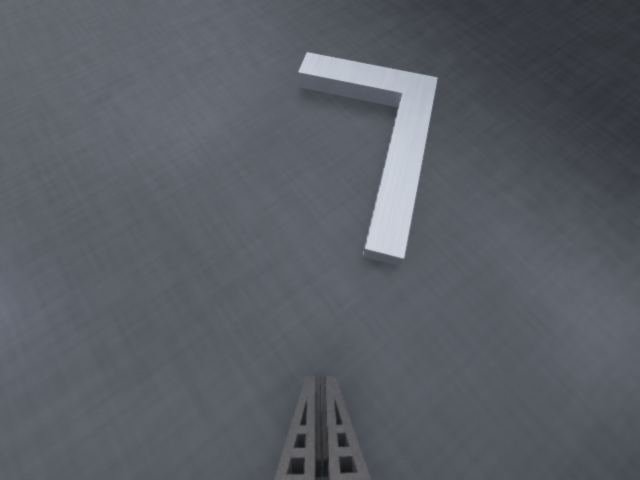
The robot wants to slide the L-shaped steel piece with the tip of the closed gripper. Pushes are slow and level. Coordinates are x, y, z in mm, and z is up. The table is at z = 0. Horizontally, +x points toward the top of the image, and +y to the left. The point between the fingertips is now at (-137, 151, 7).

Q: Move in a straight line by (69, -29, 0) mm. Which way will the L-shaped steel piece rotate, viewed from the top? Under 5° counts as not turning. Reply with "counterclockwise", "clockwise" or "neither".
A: neither
